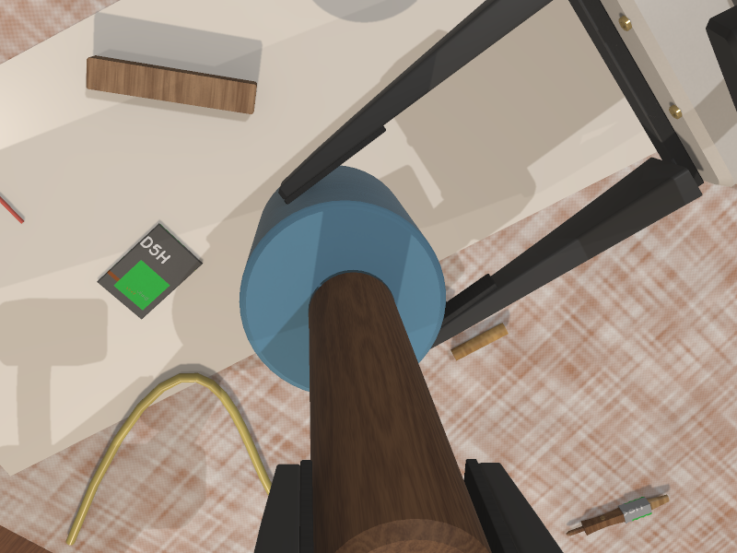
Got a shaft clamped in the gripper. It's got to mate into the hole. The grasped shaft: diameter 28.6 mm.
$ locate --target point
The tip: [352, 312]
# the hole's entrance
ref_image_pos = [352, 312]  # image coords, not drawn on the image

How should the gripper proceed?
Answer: It's lined up and straight, so slide it straight in.
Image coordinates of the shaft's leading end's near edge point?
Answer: [345, 277]
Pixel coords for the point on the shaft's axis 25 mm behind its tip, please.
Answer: [357, 340]
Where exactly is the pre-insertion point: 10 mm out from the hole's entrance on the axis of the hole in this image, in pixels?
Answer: [354, 322]
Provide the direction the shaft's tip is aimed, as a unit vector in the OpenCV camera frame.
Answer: [-0.09, -0.29, 0.95]
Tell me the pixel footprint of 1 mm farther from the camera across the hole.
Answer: 2.9
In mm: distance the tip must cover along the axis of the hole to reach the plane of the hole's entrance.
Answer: 0.1 mm
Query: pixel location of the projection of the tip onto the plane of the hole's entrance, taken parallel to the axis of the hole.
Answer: [352, 312]
